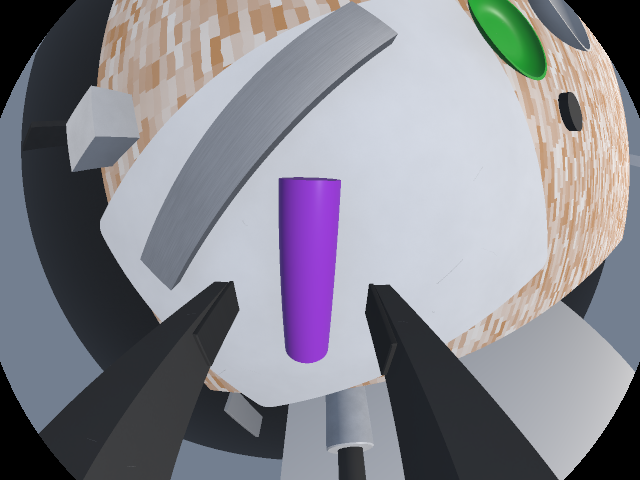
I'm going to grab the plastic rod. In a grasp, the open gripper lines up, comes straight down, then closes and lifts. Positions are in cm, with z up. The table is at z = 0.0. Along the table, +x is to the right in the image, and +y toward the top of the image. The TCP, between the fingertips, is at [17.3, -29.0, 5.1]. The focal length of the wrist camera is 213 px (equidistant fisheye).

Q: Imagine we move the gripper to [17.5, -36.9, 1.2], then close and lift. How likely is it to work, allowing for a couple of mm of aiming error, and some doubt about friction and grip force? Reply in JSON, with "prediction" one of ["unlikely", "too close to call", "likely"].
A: {"prediction": "too close to call"}

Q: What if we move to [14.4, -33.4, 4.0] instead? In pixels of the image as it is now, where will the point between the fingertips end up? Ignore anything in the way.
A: [261, 342]

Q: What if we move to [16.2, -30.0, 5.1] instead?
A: [280, 314]

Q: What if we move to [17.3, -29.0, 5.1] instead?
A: [299, 300]

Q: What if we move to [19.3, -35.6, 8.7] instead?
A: [337, 424]
